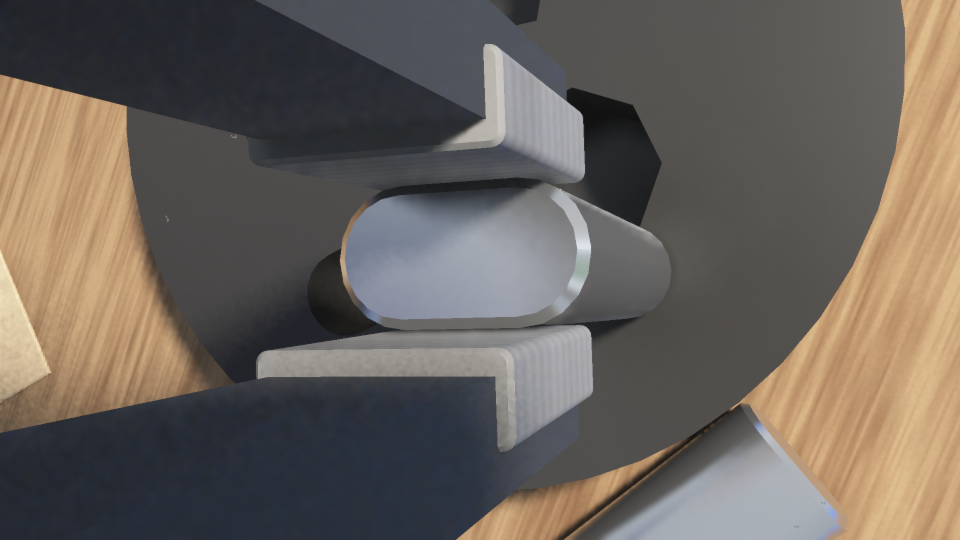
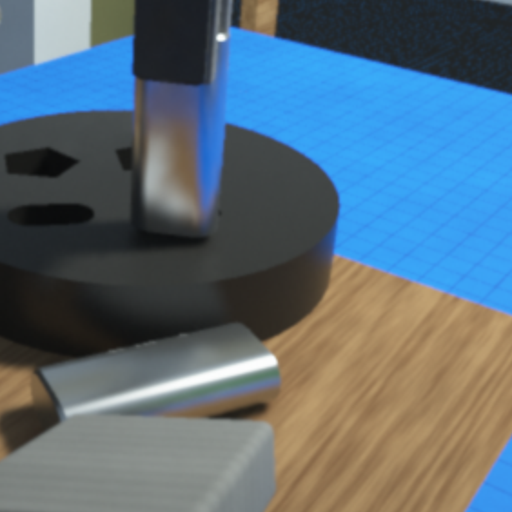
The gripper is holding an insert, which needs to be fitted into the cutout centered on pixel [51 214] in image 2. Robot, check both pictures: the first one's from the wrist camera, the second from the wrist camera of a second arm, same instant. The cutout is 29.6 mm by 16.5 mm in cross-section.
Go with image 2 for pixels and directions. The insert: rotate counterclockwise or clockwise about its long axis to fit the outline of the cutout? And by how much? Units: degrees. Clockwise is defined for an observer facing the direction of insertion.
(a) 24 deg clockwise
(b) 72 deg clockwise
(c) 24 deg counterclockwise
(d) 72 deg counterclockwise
c

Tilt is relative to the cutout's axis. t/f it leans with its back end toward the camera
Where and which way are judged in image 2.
false

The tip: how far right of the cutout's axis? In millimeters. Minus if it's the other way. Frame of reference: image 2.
+40.8

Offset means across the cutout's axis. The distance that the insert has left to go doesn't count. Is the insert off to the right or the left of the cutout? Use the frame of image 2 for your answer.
It's off to the right.

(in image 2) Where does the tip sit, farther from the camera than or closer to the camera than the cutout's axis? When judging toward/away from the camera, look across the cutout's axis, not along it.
Closer
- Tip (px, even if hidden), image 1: (588, 273)
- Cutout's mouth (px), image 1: (373, 278)
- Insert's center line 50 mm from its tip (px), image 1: (501, 261)
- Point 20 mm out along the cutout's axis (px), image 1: (324, 279)
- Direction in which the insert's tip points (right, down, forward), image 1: [0.33, 0.03, 0.94]
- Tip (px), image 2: (173, 227)
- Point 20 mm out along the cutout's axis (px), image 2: (51, 159)
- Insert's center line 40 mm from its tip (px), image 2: (179, 111)
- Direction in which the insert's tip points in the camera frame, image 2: [-0.03, 0.93, 0.37]
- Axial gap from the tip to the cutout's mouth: 2.0 mm
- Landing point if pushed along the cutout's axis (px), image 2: (173, 232)
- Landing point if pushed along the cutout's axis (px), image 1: (590, 273)

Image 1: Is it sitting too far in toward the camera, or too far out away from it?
Too far in toward the camera
